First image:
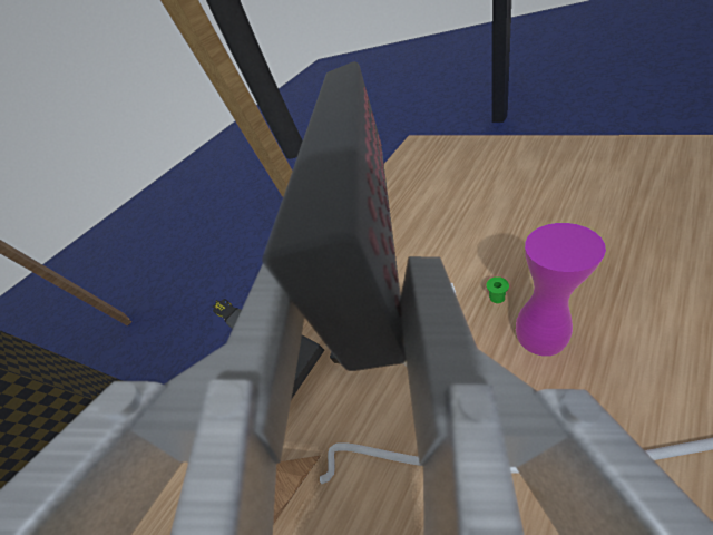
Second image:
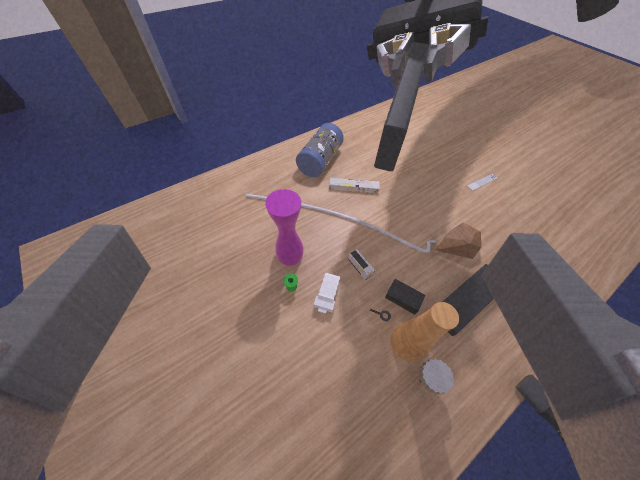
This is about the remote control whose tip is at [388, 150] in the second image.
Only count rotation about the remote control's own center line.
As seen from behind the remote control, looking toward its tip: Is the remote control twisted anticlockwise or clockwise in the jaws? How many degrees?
anticlockwise, 20°

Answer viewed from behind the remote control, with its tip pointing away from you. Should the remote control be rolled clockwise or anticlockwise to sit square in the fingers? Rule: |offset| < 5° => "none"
clockwise

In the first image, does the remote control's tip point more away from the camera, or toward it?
away
